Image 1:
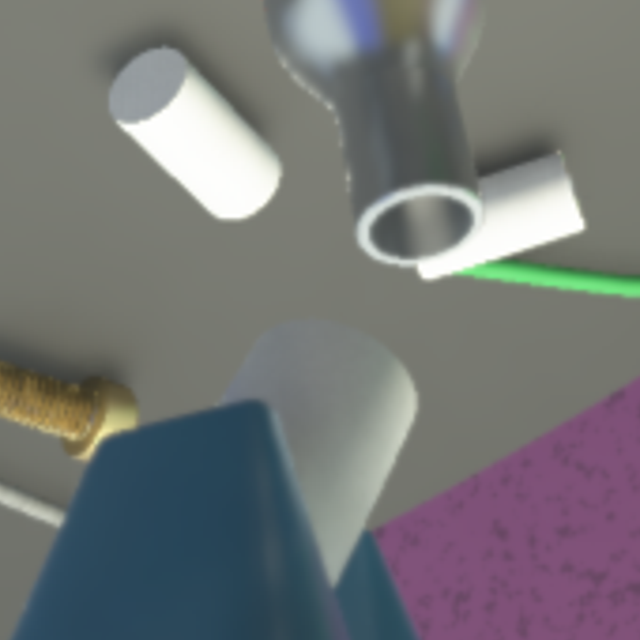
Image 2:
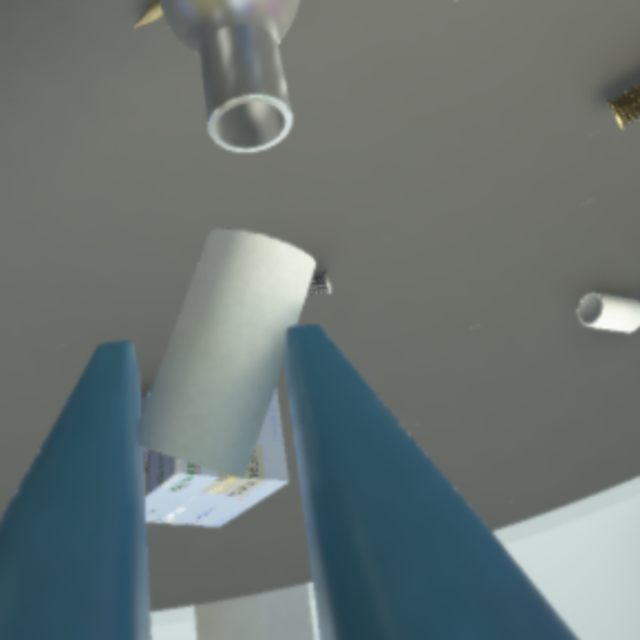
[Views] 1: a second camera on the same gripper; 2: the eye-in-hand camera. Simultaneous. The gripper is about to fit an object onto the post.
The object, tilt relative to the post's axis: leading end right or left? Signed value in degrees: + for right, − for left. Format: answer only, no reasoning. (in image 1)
+23

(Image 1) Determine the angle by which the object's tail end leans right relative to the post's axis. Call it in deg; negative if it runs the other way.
-23

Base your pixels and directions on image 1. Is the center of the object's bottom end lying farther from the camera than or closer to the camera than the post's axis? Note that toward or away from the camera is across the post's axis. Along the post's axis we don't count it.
Farther

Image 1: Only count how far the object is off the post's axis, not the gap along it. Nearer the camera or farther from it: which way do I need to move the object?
Nearer the camera.

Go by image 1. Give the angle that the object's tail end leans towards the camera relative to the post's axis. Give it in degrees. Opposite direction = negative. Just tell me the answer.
+21

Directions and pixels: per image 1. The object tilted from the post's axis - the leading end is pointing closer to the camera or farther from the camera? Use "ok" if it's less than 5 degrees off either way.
Farther
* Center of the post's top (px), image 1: [421, 227]
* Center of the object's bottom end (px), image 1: [332, 385]
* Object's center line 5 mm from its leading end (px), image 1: [312, 421]
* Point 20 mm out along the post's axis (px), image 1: [457, 411]
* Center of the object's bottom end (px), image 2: [262, 248]
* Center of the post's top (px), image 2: [250, 125]
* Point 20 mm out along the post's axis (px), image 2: [268, 241]
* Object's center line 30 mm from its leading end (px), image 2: [190, 450]
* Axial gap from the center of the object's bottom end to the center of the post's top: 14.0 mm
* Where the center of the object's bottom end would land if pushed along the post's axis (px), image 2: [251, 171]
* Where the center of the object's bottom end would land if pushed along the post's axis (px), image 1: [314, 260]
